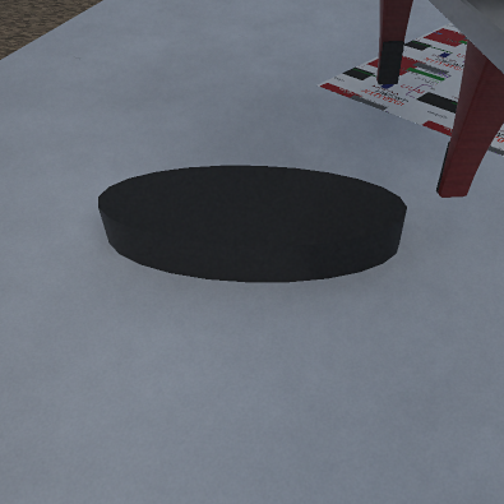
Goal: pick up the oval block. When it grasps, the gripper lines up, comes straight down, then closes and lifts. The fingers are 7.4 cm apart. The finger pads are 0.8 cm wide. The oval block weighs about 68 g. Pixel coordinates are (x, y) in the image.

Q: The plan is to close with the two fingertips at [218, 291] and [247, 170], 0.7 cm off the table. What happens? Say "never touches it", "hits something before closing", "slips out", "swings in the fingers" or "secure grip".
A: secure grip
